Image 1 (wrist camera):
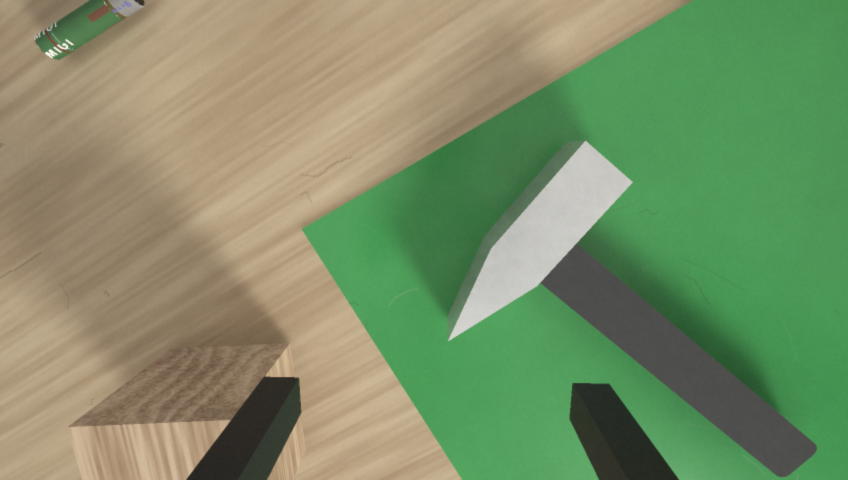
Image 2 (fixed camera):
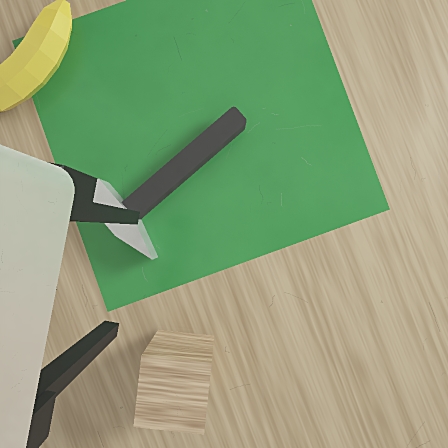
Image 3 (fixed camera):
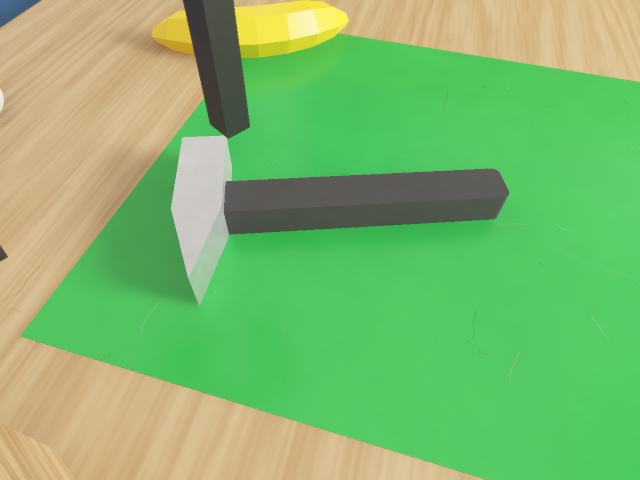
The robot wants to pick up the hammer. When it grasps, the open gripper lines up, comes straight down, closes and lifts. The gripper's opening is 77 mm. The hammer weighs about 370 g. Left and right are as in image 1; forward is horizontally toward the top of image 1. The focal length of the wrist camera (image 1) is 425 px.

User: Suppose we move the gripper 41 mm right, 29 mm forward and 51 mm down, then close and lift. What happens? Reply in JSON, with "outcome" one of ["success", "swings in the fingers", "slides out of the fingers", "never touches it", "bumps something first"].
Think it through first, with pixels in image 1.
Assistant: Open fingertips: (442, 253) and (642, 255)
Their height above the table: 27 mm
Way in: clear.
Between the pads: nothing. They close 3 mm short of it.
Answer: {"outcome": "never touches it"}
